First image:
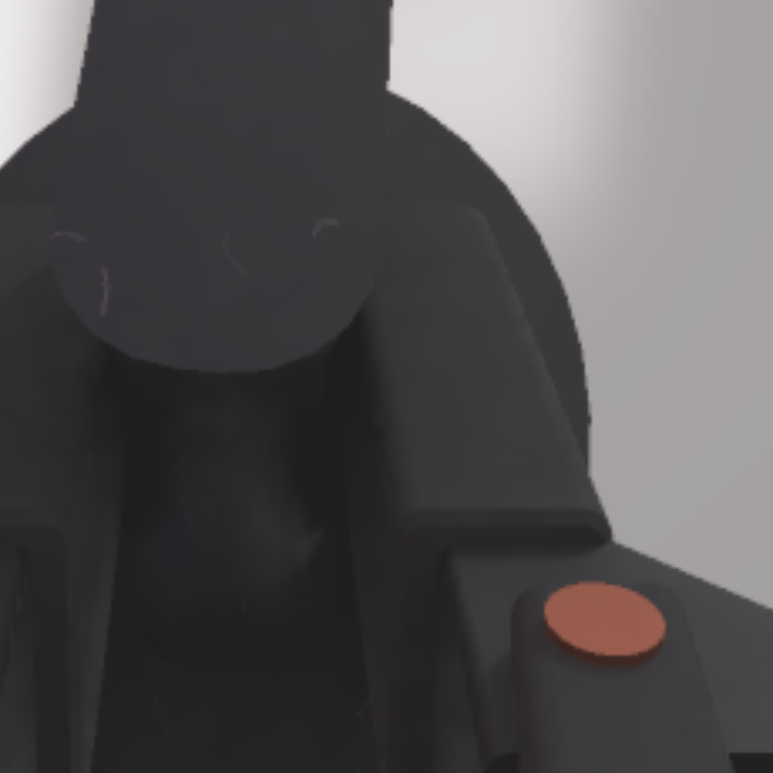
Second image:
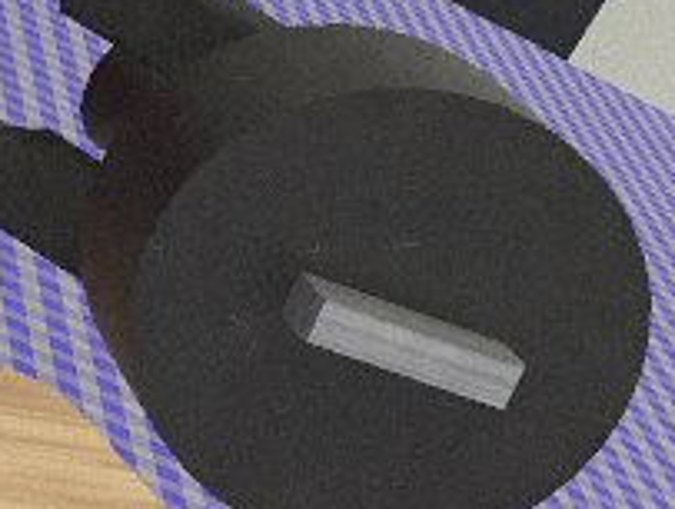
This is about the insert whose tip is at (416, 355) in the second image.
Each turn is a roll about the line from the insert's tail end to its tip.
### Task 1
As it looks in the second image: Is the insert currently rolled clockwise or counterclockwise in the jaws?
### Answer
Counterclockwise
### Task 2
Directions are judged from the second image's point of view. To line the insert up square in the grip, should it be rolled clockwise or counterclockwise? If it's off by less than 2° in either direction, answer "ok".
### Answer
Clockwise
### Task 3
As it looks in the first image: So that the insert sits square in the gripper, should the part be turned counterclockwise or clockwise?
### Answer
Counterclockwise
